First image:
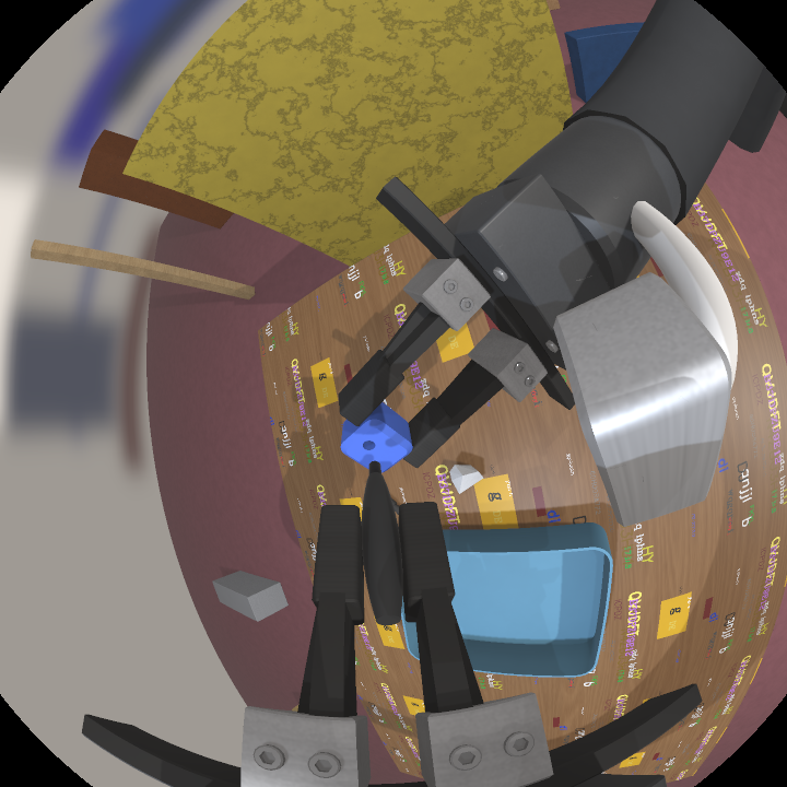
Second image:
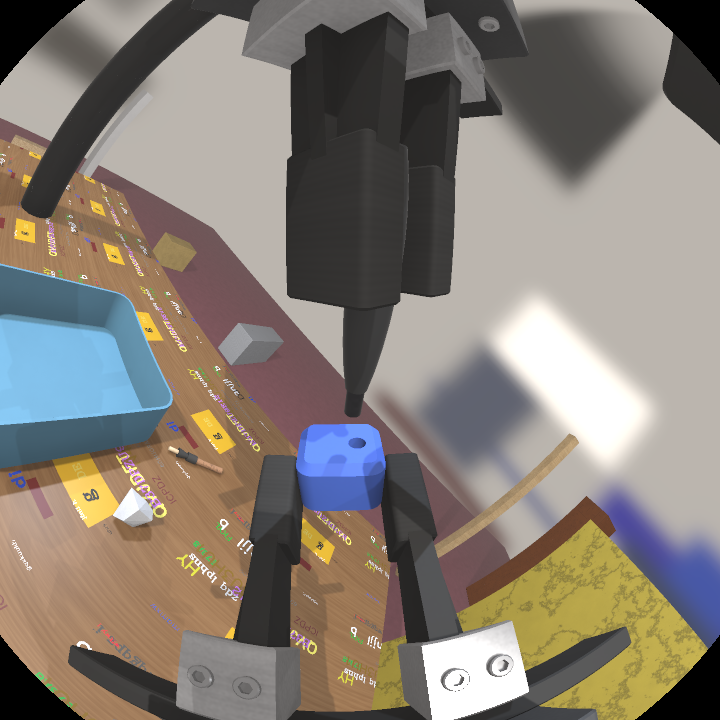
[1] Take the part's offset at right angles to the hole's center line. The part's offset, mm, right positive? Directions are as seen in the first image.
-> 1.9 mm
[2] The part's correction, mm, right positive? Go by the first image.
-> -1.9 mm
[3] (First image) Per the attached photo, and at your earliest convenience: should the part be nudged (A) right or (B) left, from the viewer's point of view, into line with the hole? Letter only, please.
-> B
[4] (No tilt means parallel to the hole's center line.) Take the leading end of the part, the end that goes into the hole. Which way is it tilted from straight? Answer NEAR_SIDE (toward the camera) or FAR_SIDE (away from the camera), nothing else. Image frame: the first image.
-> FAR_SIDE
